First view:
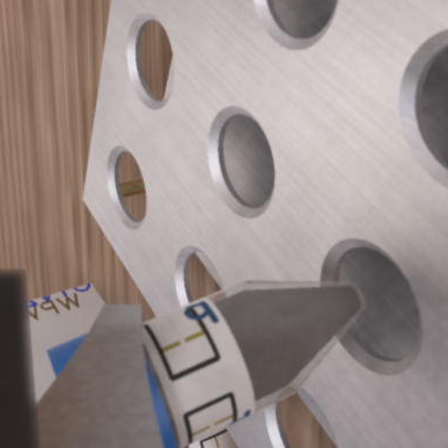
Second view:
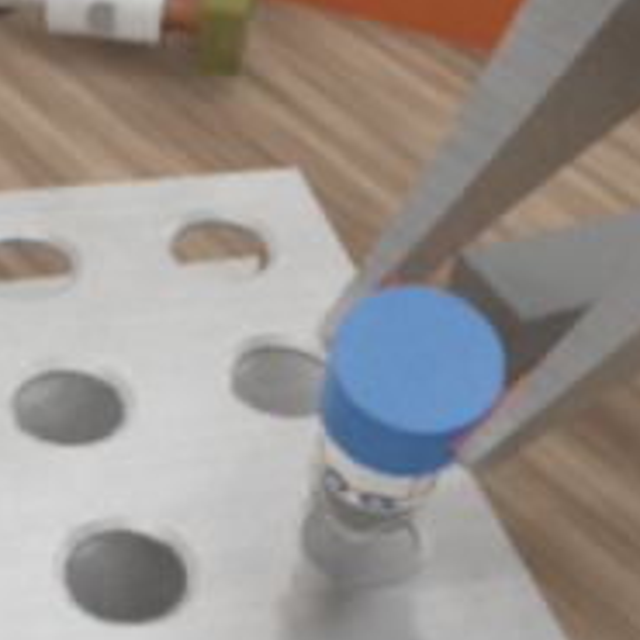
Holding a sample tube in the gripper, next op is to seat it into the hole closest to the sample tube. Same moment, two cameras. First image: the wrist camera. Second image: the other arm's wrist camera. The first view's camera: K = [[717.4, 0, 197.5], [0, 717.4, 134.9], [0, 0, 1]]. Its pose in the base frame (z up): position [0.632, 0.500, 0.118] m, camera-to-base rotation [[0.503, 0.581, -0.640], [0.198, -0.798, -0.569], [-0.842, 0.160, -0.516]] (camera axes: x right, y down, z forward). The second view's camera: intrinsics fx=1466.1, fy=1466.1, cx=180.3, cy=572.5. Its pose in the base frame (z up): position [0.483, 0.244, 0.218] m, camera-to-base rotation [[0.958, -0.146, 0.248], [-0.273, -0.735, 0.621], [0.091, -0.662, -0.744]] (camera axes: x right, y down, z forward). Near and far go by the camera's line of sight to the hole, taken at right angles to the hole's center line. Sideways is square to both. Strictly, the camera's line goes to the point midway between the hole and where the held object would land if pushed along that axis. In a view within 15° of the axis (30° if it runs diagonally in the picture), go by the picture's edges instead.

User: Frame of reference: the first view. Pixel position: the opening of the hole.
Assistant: [367, 306]
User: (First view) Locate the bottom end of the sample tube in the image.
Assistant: [357, 295]
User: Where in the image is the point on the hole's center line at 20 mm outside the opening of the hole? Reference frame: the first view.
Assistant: [283, 339]
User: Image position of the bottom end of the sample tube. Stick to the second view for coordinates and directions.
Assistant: [349, 528]
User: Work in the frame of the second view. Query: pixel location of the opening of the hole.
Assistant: [362, 533]
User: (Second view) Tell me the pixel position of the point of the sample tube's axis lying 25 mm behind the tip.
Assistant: [376, 460]
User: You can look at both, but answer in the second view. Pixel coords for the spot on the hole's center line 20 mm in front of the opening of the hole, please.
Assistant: [383, 453]
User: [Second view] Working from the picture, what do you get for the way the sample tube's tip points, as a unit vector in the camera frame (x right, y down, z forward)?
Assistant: [-0.08, 0.42, 0.90]
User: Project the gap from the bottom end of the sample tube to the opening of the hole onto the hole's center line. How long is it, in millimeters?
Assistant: 0.9 mm
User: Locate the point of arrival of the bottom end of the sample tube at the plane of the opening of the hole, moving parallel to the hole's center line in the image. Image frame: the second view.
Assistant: [348, 531]
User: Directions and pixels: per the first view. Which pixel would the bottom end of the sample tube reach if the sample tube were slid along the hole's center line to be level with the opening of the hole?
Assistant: [360, 294]
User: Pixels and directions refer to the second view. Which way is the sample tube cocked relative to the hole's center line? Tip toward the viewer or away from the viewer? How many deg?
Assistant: 16° away
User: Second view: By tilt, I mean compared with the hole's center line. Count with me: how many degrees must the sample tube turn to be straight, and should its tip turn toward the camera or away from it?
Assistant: 16 degrees, toward the camera.
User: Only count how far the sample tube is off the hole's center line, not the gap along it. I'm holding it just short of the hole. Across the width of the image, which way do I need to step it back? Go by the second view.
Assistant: To the right.
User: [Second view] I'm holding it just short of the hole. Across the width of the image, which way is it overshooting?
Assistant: To the left.
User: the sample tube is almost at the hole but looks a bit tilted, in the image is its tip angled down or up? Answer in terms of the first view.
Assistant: its tip is angled up.
